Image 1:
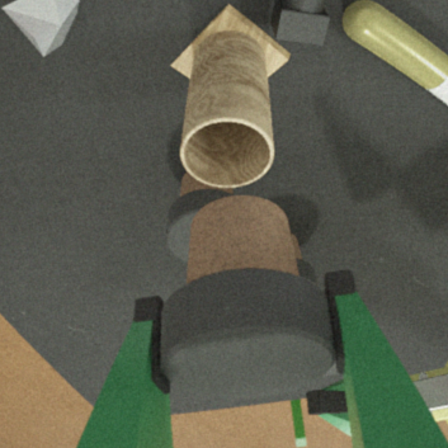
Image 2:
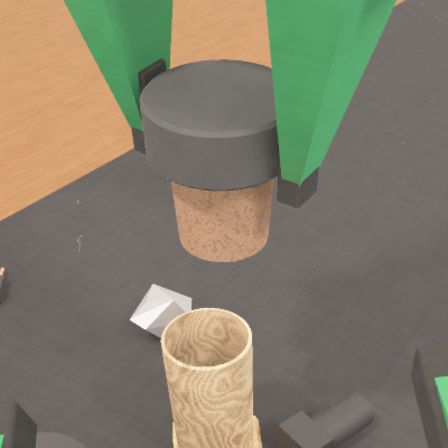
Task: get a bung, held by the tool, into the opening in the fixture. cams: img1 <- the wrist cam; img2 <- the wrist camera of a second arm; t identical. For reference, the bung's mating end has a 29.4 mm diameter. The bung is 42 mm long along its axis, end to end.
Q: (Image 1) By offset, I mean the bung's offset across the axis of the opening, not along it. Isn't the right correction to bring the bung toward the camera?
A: No
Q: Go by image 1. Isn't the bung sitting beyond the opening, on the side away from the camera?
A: No
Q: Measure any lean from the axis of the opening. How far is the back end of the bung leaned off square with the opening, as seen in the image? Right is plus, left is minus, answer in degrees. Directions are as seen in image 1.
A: 2°
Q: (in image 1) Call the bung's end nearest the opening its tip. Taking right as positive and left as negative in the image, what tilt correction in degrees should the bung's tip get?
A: 2°
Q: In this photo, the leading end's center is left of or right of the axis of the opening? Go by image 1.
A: Right
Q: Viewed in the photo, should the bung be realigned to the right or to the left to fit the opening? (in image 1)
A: Left
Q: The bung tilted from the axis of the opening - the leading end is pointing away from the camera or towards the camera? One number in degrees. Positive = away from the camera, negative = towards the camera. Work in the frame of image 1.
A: -1
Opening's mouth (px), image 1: (227, 155)
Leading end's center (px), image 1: (239, 229)
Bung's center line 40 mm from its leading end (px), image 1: (248, 361)
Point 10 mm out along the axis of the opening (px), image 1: (226, 174)
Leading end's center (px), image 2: (223, 234)
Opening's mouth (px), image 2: (206, 337)
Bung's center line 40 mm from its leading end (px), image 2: (220, 102)
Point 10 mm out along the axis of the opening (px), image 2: (204, 315)
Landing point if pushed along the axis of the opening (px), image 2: (228, 331)
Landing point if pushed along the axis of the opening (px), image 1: (238, 139)
